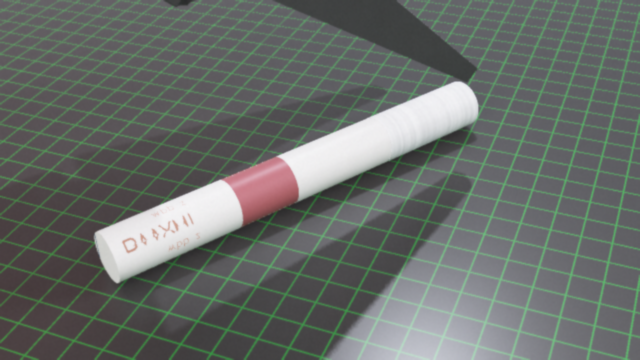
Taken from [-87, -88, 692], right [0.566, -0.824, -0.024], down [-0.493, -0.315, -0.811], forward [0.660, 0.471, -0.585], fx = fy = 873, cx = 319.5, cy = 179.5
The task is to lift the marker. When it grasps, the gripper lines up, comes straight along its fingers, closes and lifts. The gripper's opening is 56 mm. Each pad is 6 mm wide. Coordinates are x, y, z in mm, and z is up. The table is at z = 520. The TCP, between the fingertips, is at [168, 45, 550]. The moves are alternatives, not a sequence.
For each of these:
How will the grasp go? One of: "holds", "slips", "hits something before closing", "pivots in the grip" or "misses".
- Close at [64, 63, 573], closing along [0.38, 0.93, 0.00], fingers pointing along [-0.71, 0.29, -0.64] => misses
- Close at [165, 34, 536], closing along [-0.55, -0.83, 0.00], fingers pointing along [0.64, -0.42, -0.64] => slips
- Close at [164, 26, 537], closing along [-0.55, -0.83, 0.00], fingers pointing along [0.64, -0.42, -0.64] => slips
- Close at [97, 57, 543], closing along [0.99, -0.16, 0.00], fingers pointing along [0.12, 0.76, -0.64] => misses
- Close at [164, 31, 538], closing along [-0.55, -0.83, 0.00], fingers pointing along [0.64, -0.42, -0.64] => slips
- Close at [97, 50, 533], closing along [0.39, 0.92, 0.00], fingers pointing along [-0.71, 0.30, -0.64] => holds
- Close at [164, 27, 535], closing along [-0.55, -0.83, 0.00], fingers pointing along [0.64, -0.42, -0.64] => slips
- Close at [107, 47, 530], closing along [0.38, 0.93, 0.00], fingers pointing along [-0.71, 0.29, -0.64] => holds
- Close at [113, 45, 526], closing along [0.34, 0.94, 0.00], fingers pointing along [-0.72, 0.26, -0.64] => holds
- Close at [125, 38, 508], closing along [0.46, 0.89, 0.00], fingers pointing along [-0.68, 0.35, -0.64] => hits something before closing
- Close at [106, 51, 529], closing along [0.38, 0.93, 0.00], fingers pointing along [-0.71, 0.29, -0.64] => holds
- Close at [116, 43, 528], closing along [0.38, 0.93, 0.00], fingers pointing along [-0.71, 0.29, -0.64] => holds
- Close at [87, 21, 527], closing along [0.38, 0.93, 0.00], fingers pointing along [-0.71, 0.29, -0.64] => hits something before closing
